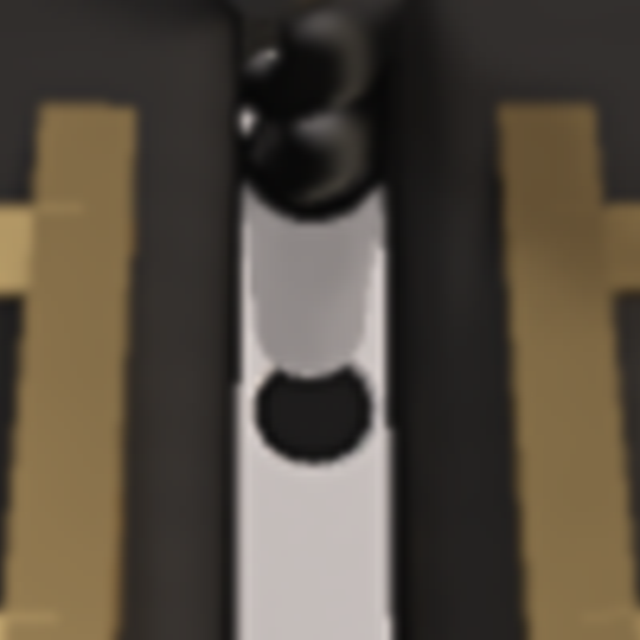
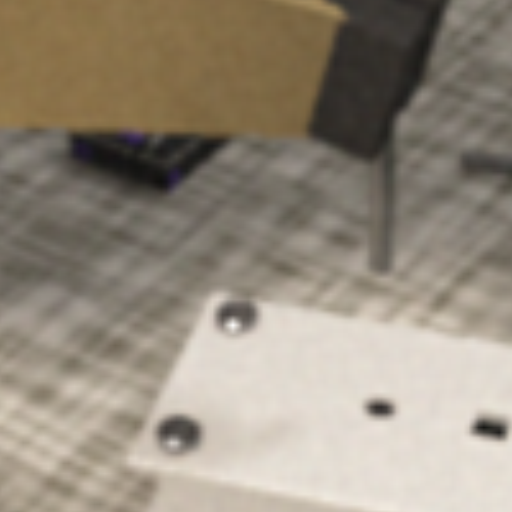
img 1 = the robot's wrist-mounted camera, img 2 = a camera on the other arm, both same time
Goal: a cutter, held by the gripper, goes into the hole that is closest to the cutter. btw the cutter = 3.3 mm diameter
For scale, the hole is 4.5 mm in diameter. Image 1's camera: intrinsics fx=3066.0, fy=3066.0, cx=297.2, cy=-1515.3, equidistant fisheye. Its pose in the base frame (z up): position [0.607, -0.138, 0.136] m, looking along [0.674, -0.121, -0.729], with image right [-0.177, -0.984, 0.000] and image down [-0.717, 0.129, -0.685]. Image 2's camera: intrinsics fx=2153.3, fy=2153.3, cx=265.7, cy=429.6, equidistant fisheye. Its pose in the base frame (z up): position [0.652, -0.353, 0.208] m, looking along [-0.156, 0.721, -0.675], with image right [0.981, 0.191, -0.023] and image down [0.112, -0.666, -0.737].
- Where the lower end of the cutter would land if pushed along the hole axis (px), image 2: (379, 403)
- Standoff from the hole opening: 23 mm
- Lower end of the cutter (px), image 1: (309, 327)
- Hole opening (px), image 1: (312, 408)
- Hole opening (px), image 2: (380, 405)
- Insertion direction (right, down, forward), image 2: [0.02, 0.74, 0.68]
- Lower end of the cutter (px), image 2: (381, 269)
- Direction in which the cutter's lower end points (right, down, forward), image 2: [0.02, 0.74, 0.68]
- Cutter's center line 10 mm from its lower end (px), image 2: (382, 206)
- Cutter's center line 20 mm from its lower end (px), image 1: (311, 205)
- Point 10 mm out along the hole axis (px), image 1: (313, 373)
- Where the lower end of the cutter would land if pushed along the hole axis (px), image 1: (307, 415)
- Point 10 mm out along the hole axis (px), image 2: (381, 347)
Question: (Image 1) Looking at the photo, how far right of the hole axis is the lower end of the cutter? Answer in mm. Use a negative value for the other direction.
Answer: 0
